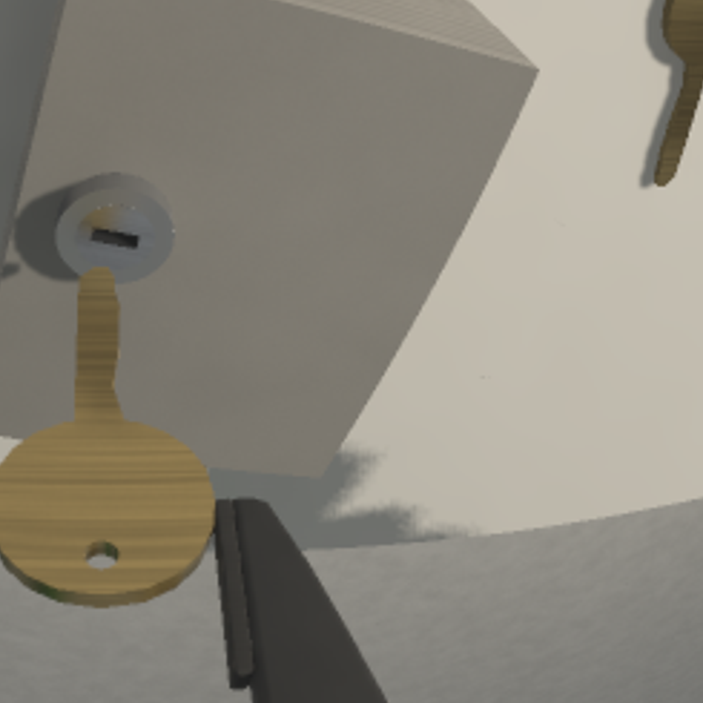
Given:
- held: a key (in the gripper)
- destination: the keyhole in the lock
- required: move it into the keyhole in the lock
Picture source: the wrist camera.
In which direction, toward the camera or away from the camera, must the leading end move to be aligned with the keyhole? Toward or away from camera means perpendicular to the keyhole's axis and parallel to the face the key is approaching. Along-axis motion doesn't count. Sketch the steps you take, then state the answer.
Leading end at (101, 271), keyhole at (115, 238)
Gap along the axis ≈ 4.9 mm
Pushed straight in, it lands at (101, 253)
Its miss has a component of 15.5 px away from the camera
Scale that way ≈ 4.76 px/mm
Offset = 15.5 / 4.76 = 3.3 mm
So: toward

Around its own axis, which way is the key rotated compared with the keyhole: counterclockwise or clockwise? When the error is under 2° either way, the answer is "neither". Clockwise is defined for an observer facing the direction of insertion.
counterclockwise
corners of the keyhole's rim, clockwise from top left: (94, 227), (140, 236), (135, 249), (90, 240)
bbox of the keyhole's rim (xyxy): [90, 227, 140, 249]
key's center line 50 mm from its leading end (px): (101, 522)
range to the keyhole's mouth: 14.4 cm
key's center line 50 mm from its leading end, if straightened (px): (101, 522)
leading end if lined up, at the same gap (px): (115, 255)
